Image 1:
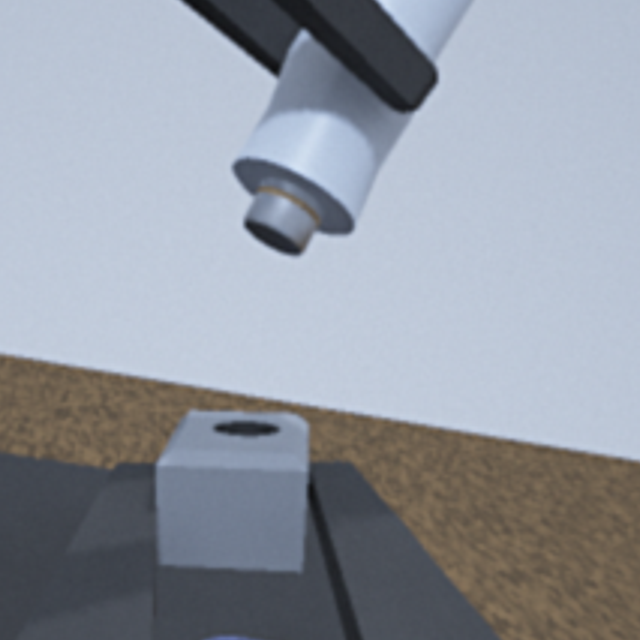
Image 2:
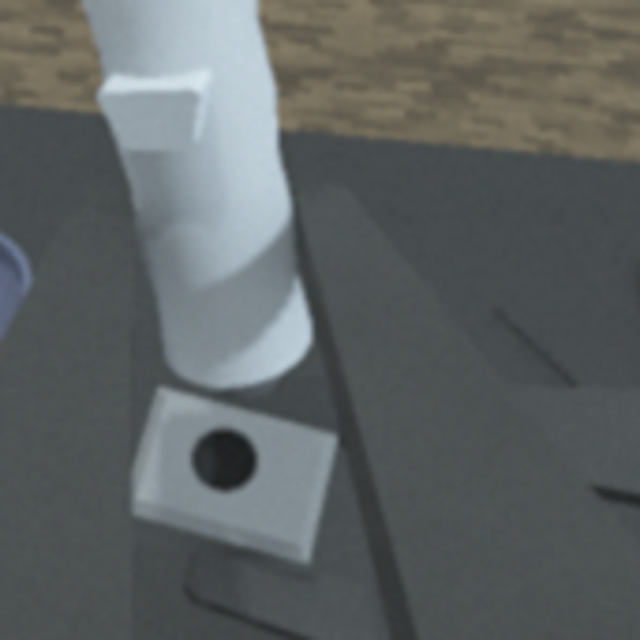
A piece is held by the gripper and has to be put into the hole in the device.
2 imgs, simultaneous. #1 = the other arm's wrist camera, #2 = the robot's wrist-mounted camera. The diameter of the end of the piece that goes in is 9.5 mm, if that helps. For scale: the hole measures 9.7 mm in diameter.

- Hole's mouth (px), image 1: [246, 428]
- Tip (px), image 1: [272, 239]
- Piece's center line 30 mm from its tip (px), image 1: [377, 34]
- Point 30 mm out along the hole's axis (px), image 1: [253, 208]
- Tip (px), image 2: [245, 377]
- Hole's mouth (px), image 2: [224, 459]
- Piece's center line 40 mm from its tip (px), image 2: [189, 94]
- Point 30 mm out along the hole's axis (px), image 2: [237, 383]
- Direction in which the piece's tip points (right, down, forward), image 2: [0.19, 0.81, 0.55]
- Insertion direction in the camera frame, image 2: [-0.01, 0.44, 0.90]
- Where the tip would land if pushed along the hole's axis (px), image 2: [232, 443]
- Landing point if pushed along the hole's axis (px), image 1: [264, 430]
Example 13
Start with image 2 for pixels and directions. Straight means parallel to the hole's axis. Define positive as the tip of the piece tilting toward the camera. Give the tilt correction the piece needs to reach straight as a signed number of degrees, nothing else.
-28
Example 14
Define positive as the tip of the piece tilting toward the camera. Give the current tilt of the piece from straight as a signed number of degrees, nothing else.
28
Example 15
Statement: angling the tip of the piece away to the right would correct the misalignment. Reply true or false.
false
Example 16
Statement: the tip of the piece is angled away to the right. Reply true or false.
true
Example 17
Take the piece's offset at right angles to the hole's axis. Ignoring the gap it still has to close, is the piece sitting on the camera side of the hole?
No
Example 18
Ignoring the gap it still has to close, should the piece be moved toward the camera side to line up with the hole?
Yes
